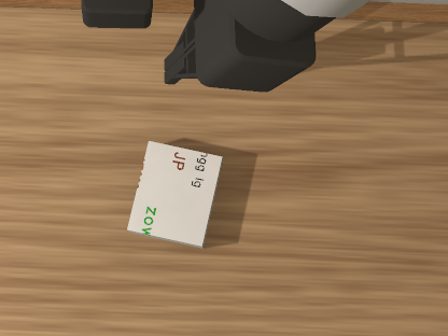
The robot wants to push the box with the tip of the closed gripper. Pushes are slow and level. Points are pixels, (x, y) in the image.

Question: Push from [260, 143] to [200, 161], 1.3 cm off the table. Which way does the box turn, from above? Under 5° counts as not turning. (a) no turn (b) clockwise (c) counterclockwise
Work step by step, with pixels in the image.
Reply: In the image, it goes mostly left.
The center of mass is at [176, 195].
The push's line passes above the center of mass.
Pushing left, above the center of mass, turns it counterclockwise.
Answer: c
